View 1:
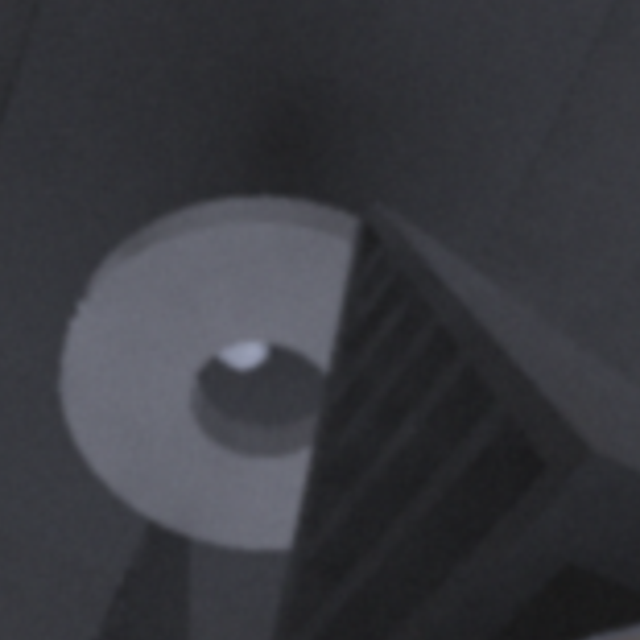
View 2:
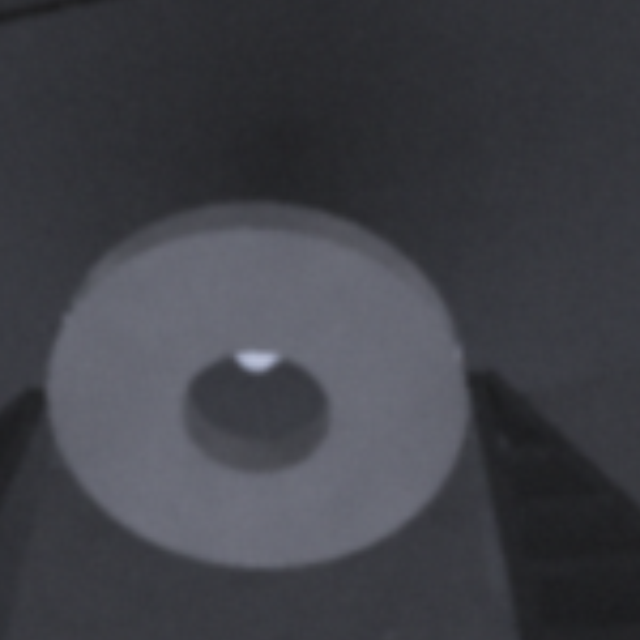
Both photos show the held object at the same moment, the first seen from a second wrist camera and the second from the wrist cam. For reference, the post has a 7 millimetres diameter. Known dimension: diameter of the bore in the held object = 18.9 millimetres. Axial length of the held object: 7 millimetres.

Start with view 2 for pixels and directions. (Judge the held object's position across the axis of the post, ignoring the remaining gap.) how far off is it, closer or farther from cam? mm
farther, 3.6 mm
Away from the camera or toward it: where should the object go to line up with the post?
Toward it
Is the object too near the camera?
No
